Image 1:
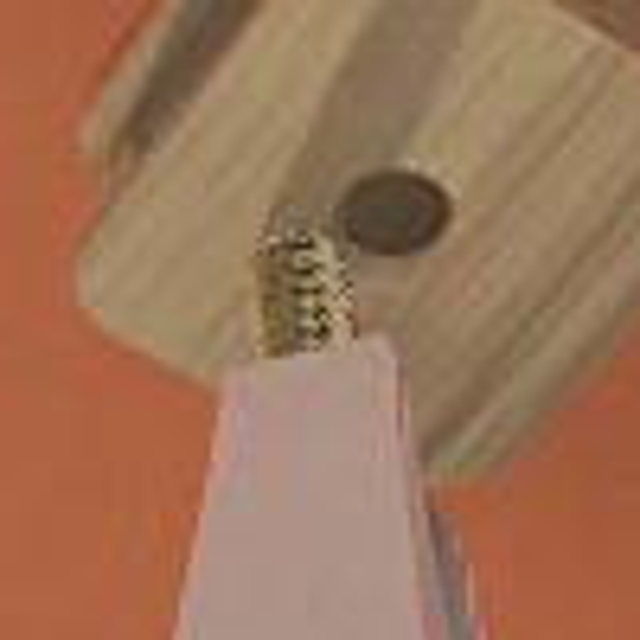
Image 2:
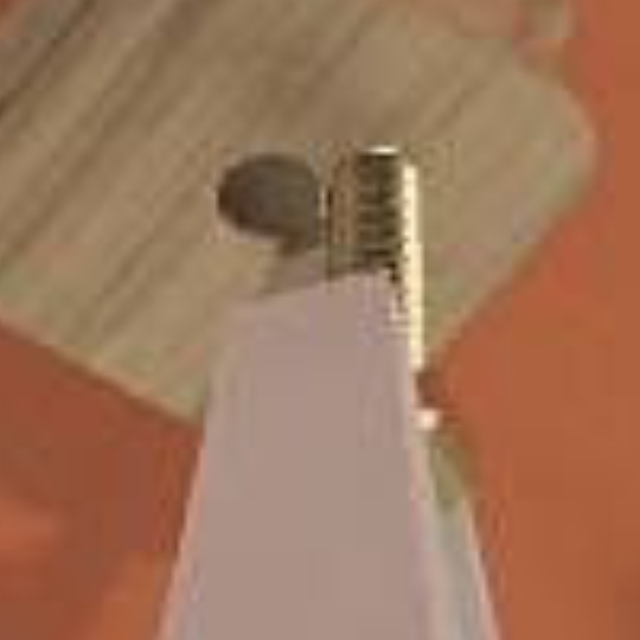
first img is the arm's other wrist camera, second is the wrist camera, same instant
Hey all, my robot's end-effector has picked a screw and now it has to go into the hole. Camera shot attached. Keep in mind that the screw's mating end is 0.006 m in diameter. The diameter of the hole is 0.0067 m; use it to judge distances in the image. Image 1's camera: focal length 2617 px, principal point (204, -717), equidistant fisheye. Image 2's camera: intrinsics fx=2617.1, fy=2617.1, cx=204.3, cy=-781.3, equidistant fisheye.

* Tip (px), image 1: (296, 270)
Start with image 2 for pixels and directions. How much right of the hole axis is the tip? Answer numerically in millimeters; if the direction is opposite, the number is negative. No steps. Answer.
+6.2
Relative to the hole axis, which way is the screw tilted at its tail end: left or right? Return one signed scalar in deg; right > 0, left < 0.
-1.7
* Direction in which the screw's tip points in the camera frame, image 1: [-0.05, -0.20, 0.98]
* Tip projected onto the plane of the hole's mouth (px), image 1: (295, 260)
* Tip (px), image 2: (374, 183)
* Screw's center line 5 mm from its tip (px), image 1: (303, 316)
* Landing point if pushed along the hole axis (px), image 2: (374, 173)
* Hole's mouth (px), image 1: (398, 224)
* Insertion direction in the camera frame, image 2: [0.03, -0.23, 0.97]
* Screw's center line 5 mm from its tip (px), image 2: (374, 232)
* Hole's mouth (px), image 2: (271, 206)
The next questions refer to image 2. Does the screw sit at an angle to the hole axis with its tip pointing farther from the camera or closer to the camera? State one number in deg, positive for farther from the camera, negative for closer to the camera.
-0.6
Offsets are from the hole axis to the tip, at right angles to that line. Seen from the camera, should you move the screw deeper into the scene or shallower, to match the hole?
Deeper
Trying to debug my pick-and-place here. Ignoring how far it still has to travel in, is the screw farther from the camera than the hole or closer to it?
Closer
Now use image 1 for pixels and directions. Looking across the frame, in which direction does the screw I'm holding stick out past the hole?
To the left.
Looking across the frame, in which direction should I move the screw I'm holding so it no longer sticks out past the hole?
To the right.
